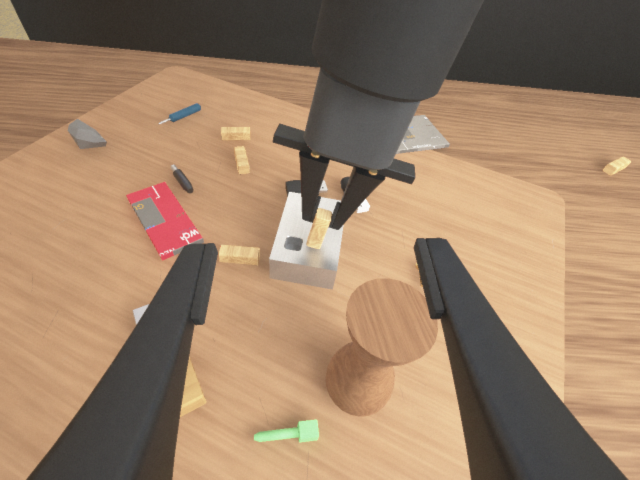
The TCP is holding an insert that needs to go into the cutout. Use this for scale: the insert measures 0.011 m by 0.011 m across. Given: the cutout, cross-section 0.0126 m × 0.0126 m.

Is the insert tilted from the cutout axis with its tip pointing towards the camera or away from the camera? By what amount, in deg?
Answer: Towards, 4 deg
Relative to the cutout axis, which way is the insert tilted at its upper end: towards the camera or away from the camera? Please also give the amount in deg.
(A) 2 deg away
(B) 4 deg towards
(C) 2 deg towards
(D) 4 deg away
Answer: D
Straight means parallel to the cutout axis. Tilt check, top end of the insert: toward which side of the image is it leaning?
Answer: Right
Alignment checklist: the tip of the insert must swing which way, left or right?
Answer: right
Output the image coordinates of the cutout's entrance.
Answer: [293, 243]
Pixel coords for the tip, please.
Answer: [313, 242]
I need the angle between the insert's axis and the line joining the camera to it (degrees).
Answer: 45 deg
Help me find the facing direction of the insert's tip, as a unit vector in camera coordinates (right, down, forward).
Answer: [-0.24, 0.67, 0.70]
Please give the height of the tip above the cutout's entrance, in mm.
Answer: 1 mm
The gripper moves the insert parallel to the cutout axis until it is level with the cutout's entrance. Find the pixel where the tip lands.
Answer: [313, 243]
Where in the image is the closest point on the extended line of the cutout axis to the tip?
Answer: [293, 242]
